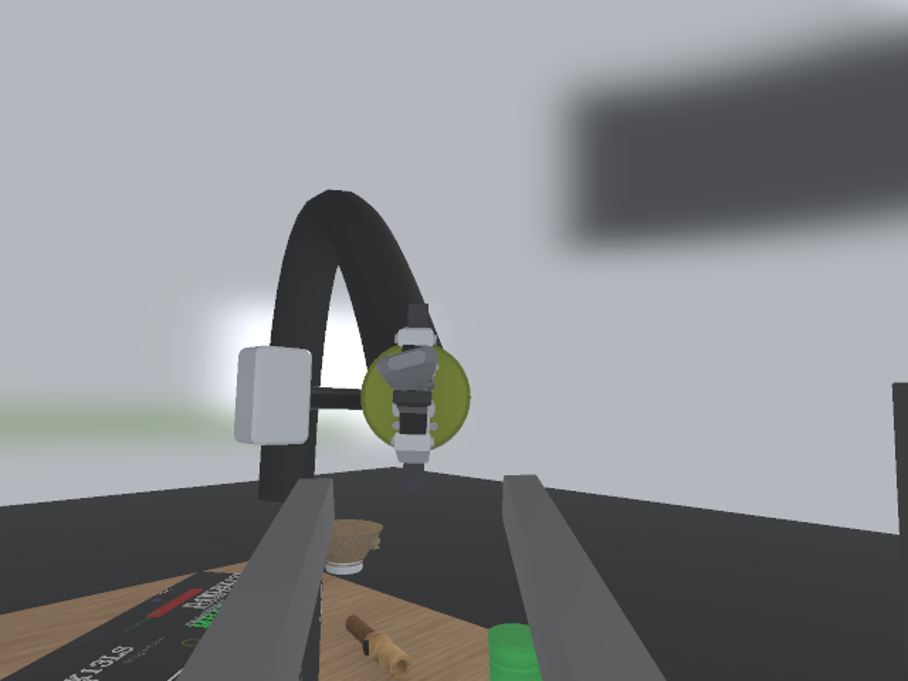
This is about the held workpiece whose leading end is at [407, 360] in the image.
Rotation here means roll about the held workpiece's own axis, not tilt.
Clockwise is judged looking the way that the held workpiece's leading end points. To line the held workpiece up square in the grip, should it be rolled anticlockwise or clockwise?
anticlockwise

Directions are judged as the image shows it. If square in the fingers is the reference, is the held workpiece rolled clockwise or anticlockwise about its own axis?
anticlockwise

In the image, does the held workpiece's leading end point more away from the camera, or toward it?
toward
